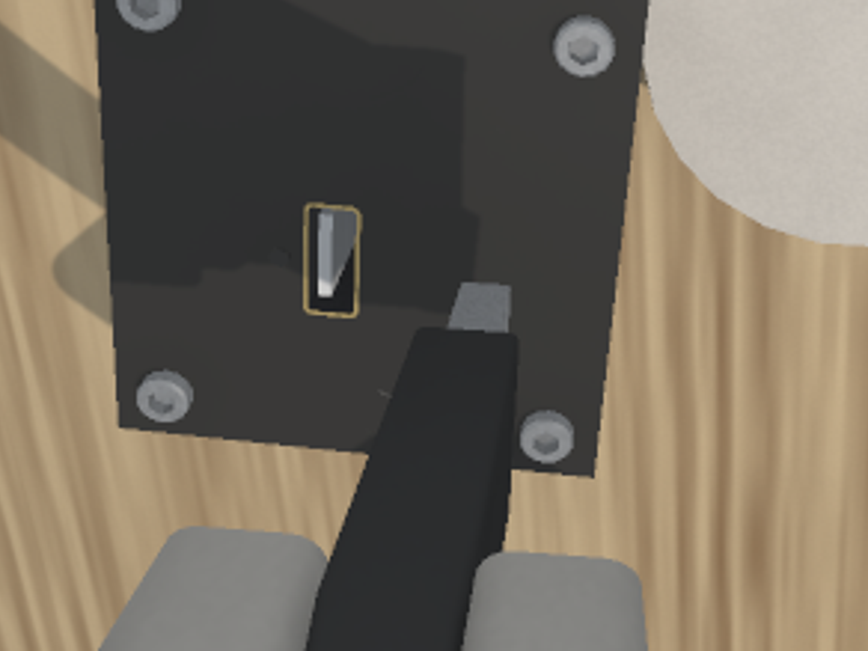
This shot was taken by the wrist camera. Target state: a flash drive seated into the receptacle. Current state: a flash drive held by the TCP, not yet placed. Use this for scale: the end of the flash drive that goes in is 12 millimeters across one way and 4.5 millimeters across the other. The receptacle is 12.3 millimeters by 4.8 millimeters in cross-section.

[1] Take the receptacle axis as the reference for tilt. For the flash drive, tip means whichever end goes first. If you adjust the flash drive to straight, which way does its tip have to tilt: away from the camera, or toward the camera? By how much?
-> Toward the camera, 9 degrees
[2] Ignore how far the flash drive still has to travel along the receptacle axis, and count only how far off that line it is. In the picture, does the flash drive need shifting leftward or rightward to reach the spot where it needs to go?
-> It needs shifting leftward.
